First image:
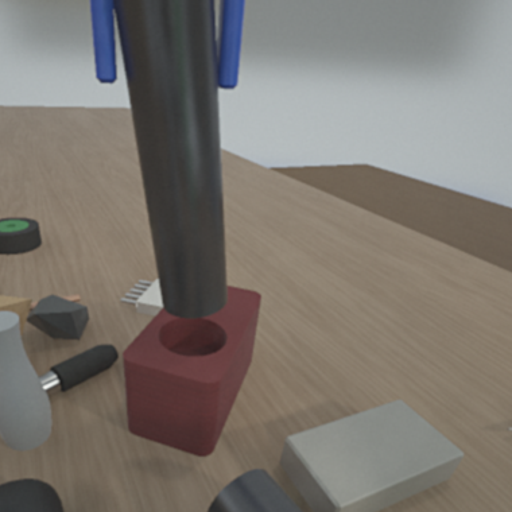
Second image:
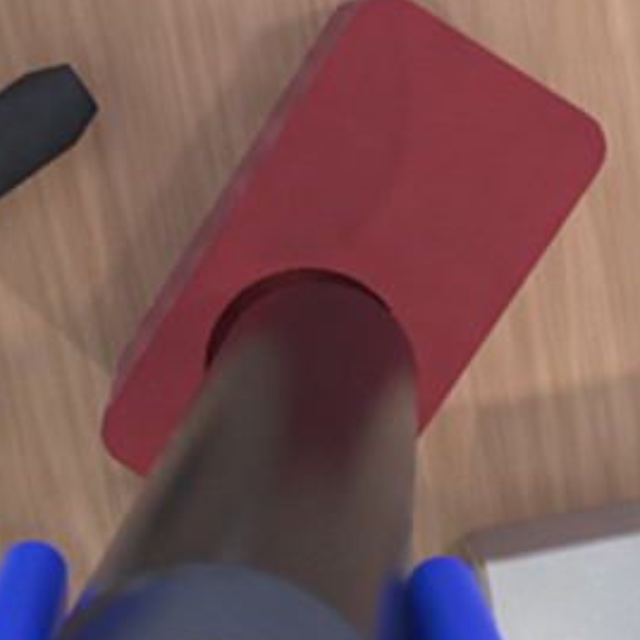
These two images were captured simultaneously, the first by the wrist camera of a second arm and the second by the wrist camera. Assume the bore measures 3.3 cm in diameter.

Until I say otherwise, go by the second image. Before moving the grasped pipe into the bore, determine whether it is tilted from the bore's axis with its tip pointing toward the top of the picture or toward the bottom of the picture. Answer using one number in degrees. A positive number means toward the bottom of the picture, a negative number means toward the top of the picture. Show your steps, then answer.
Tip at (317, 380)
50 mm back along its center line: (285, 490)
If it were straight, that would be at (344, 480)
The difference has a component of 11.6 px toward the bottom of the picture
At about 8.11 px/mm, that's 11.6 / 8.11 = 1.4 mm
Its tail end leans asin(1.4 / 50) = 2° that way, so its tip points toward the top of the picture
=> -2
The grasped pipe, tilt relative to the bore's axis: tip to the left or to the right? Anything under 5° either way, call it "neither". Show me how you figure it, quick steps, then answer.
Tip at (317, 380)
50 mm back along its center line: (285, 490)
If it were straight, that would be at (344, 480)
The difference has a component of 58.3 px to the left
At about 8.48 px/mm, that's 58.3 / 8.48 = 6.9 mm
Its tail end leans asin(6.9 / 50) = 8° that way, so its tip points to the right
=> right
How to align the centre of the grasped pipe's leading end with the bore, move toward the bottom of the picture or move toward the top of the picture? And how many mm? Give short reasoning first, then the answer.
Tip at (317, 380), bore at (306, 368)
Gap along the axis ≈ 18.3 mm
Pushed straight in, it lands at (310, 354)
Its miss has a component of 14.1 px toward the top of the picture
Scale that way ≈ 6.05 px/mm
Offset = 14.1 / 6.05 = 2.3 mm
=> 2.3 mm down
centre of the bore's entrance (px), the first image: (192, 335)
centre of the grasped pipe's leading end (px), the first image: (194, 299)
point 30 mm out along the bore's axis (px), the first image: (195, 278)
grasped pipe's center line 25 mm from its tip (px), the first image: (189, 249)
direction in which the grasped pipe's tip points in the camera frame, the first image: [0.08, 0.80, 0.59]
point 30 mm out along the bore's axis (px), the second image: (318, 416)
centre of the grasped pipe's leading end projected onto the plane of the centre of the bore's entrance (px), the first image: (193, 332)
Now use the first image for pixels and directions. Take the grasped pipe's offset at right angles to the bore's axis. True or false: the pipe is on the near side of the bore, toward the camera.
False
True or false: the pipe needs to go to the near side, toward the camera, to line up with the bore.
True
